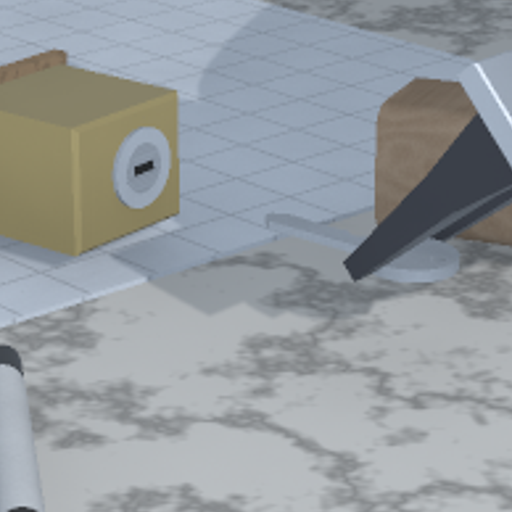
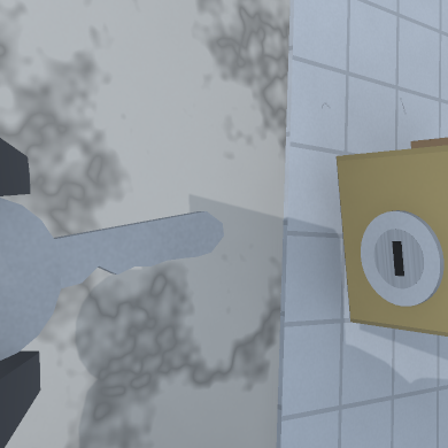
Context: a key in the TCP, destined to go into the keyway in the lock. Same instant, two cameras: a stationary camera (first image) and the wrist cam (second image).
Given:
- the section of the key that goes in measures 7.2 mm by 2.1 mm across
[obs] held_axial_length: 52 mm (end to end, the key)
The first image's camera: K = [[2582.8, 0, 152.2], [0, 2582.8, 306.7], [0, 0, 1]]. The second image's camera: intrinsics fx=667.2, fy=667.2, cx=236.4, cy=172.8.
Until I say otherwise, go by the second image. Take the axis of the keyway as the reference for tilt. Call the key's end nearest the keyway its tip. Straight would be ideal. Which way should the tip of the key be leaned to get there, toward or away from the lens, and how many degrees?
Away from the lens, 3°
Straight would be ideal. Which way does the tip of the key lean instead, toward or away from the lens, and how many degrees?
Toward the lens, 3°
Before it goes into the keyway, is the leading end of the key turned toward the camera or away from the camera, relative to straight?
toward
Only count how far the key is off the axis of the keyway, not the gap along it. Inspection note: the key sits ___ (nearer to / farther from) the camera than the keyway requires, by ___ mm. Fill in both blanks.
Nearer to, 3.0 mm
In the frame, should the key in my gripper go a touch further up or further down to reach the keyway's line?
down
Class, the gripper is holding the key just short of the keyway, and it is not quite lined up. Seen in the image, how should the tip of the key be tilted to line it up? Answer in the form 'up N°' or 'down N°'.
down 2°
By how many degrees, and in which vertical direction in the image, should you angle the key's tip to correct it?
2° down
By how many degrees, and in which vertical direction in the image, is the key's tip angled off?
2° up
